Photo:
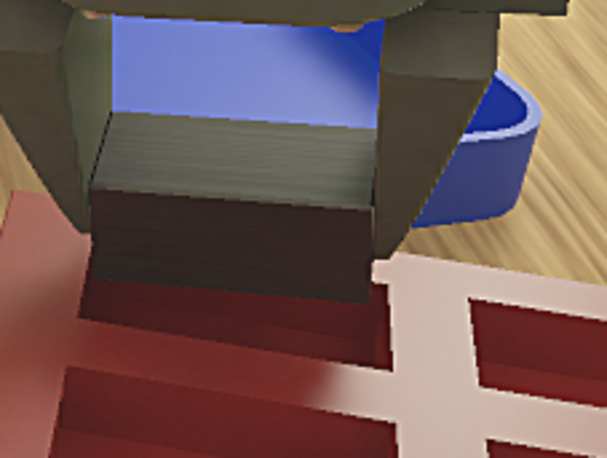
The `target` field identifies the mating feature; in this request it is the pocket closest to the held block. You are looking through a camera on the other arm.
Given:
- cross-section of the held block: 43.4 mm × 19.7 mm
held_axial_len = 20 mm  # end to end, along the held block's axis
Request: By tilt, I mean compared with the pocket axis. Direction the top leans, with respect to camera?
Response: Toward the camera.

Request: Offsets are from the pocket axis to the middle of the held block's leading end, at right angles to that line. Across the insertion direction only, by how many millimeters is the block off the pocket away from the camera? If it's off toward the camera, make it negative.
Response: +6.2 mm

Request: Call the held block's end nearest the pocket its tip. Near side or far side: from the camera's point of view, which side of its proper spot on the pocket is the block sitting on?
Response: Far side

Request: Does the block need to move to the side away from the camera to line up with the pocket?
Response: No

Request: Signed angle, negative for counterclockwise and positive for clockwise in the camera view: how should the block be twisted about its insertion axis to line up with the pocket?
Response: -4°

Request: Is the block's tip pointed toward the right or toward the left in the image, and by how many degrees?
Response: Toward the right, 8°

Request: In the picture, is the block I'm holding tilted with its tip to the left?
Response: No

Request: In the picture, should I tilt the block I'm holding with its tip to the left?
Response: Yes

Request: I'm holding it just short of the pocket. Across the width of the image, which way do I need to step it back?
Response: To the right.
